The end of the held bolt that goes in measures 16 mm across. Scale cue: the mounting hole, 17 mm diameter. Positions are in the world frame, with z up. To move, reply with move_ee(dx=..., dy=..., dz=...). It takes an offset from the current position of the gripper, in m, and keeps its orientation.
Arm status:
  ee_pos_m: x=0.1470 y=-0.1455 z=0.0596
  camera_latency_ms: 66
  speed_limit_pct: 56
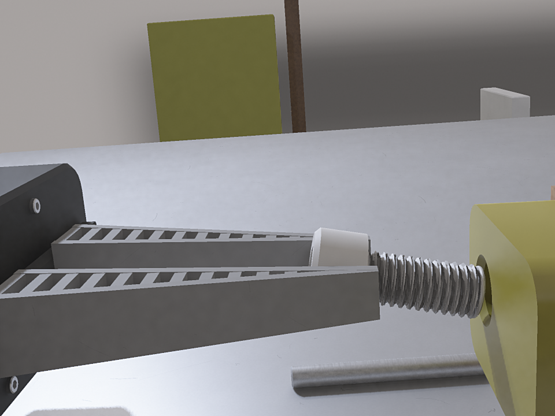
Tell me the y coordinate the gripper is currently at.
-0.1455 m
